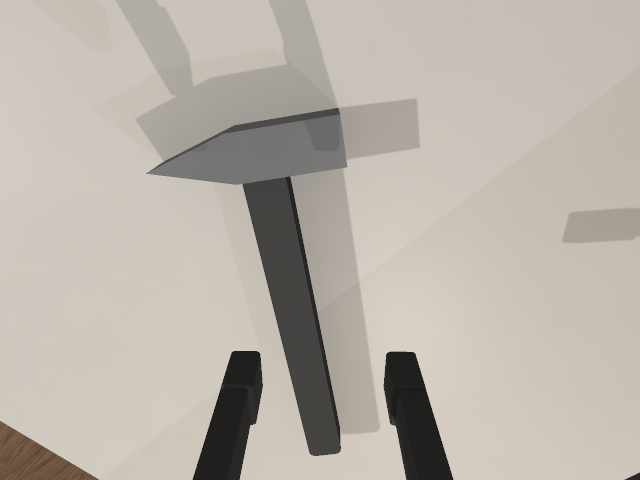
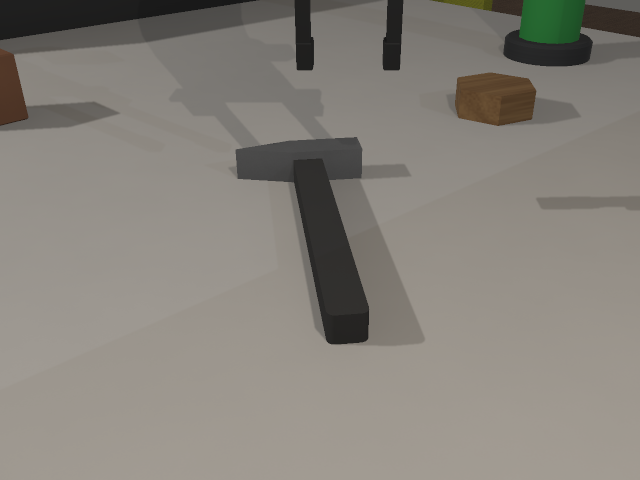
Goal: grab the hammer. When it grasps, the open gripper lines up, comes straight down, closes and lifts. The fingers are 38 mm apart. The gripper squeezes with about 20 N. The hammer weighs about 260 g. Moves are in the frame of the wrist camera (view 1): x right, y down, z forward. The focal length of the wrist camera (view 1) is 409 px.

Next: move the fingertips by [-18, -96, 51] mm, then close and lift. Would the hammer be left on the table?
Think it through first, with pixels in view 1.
Open fingertips: [236, 112] and [323, 112]
Their height above the table: 2 mm
Way in: a finger hits the hammer at [217, 136].
Answer: Yes.

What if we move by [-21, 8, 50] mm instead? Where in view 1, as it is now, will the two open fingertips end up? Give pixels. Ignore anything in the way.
[229, 351] and [317, 351]

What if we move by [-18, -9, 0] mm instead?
[205, 341] and [327, 342]

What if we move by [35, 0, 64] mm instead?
[355, 326] and [437, 326]
